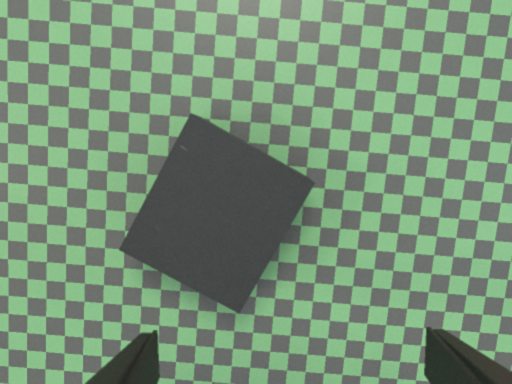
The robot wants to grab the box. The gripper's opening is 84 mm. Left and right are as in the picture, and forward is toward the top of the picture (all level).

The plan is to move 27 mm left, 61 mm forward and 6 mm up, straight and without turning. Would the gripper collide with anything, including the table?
No

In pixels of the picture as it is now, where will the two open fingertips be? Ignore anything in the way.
(51, 160) and (349, 156)

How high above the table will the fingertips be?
67 mm

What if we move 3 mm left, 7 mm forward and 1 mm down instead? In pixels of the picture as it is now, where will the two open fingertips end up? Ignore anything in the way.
(149, 332) and (416, 329)

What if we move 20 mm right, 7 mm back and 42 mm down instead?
(230, 315) and (428, 313)

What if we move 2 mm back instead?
(159, 359) and (424, 356)

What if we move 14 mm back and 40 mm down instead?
(182, 333) and (383, 331)
